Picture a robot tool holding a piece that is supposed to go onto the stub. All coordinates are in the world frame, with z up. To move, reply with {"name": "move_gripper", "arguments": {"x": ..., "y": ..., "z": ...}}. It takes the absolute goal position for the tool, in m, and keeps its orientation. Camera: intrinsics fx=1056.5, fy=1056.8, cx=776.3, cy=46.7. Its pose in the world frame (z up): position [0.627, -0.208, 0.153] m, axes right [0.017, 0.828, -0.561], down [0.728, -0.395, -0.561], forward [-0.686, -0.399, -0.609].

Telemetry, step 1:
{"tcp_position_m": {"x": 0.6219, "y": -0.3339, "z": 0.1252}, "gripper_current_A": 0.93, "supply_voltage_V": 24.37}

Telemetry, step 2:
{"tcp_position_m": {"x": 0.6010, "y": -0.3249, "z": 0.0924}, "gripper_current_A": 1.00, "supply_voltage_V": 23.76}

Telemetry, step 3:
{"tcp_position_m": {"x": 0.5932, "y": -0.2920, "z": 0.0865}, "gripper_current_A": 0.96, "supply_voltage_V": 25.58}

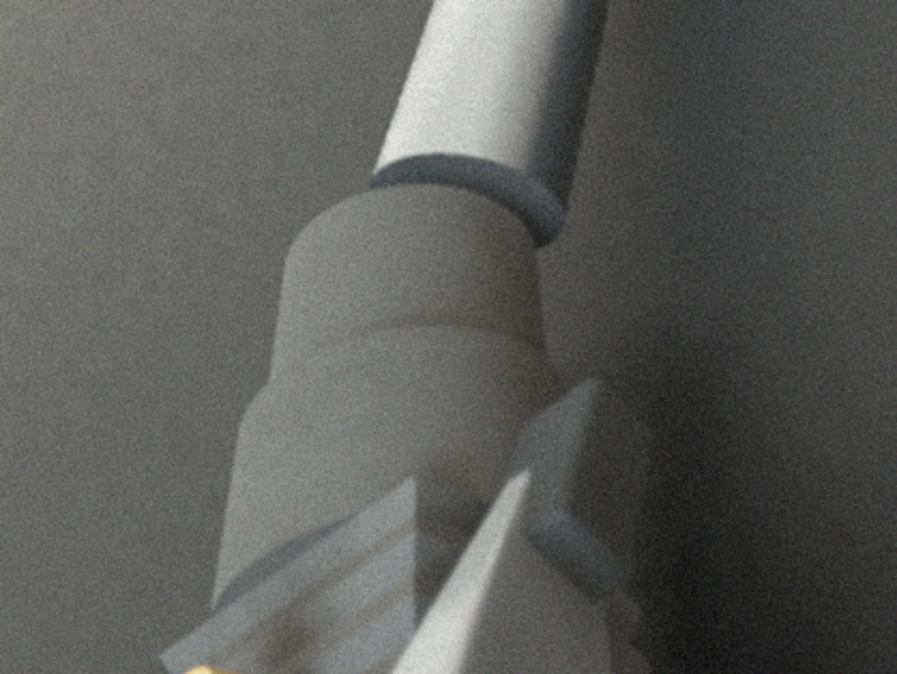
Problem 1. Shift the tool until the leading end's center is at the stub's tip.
{"name": "move_gripper", "arguments": {"x": 0.5866, "y": -0.2860, "z": 0.0855}}

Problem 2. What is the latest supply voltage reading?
25.58 V

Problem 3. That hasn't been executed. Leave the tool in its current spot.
{"name": "move_gripper", "arguments": {"x": 0.5932, "y": -0.2920, "z": 0.0865}}
